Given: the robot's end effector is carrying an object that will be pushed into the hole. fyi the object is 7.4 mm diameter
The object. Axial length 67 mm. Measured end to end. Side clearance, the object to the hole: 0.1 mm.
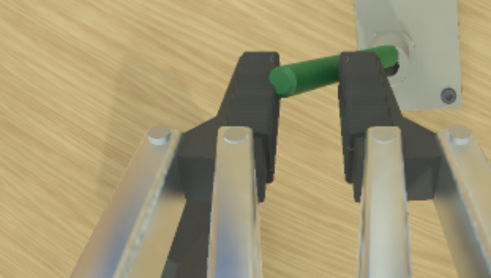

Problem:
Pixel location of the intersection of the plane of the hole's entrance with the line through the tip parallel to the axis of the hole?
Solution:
[390, 54]

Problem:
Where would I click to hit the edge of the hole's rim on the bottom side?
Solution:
[387, 76]

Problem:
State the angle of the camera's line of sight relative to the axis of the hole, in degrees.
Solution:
12

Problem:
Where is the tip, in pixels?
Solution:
[389, 55]

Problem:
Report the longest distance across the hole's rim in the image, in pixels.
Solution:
22

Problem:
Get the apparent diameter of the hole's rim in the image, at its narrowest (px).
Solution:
21

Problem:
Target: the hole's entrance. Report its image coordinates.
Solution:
[388, 66]

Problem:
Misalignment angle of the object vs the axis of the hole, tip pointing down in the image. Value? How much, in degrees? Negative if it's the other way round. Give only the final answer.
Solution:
4

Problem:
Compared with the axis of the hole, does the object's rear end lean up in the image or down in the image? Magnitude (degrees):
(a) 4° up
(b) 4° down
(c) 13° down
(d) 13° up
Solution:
a

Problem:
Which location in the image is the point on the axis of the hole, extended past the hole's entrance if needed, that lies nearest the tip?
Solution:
[387, 67]

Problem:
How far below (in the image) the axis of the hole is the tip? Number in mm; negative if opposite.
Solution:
-4.1

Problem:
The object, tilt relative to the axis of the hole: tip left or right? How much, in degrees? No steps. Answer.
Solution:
19° right

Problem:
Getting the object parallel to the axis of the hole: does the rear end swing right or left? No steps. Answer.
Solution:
Right

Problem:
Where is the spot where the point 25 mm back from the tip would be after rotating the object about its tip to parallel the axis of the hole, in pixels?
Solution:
[386, 71]

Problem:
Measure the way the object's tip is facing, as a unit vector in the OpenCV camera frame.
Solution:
[0.50, -0.06, 0.86]

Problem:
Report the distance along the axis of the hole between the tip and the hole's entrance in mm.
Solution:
Hard to tell from nearly end-on: roughly 0 to 6 mm. A look from the side would help.
